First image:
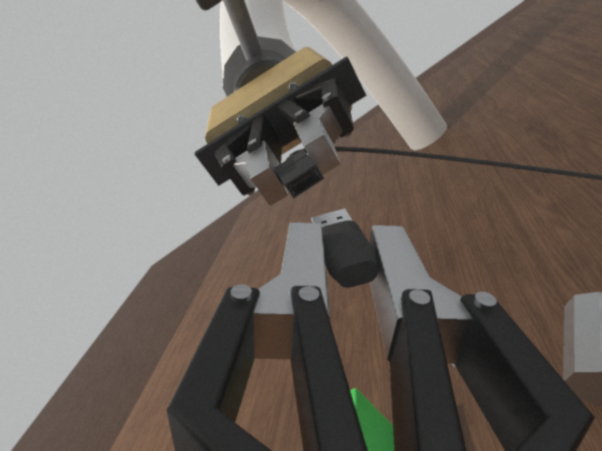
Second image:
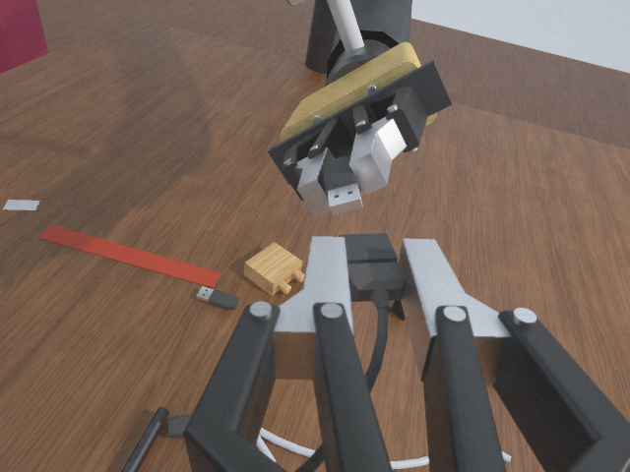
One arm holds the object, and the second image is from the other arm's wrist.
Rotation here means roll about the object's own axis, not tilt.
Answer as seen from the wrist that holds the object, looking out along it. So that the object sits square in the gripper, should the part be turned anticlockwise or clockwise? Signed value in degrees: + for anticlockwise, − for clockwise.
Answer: -15
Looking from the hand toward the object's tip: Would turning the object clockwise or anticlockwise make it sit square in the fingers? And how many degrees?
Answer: Clockwise, 15 deg
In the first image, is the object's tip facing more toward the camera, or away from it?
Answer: Away
